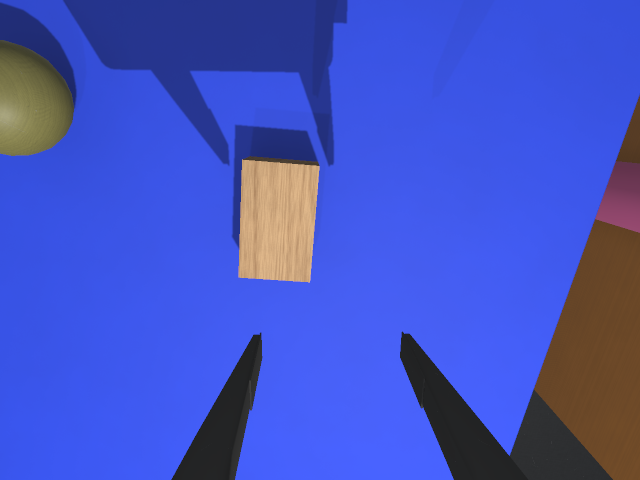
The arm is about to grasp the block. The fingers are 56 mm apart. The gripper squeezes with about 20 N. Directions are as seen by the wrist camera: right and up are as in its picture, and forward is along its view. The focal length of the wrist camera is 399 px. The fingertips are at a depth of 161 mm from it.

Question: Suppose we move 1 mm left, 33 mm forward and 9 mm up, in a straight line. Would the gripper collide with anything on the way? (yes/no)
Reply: no
